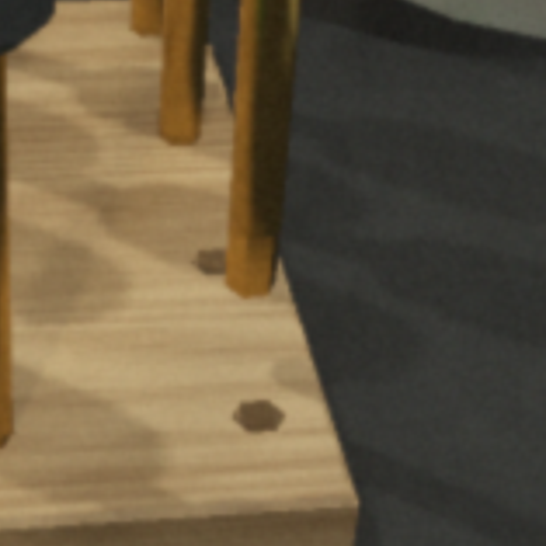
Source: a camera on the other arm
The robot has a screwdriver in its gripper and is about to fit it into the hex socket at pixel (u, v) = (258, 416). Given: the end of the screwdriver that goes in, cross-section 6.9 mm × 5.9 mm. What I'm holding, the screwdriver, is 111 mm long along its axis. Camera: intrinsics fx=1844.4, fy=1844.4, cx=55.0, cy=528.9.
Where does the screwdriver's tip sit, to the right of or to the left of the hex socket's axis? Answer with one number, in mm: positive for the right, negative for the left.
-2.6
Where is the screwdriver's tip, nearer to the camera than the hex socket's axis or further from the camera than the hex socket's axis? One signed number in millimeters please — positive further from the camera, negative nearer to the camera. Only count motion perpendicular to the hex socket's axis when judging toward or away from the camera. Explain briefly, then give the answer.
Bottom at [250, 285], hex socket at [258, 416]
Gap along the axis ≈ 11.2 mm
Pushed straight in, it lands at [244, 354]
Its miss has a component of 60.2 px further from the camera
Scale that way ≈ 4.75 px/mm
Offset = 60.2 / 4.75 = 12.7 mm
Answer: 12.7
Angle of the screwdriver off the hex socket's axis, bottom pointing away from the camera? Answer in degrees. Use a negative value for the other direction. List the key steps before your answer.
If it were straight, the screwdriver would be seen about 55° from end-on
It's seen about 53° from end-on
Its upper end leans 55 - 53 = 2° nearer to the camera, so its bottom points further from the camera
Answer: 2
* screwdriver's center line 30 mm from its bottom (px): [265, 83]
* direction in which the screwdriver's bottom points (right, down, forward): [0.02, 0.71, 0.71]
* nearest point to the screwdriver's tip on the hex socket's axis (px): [265, 346]
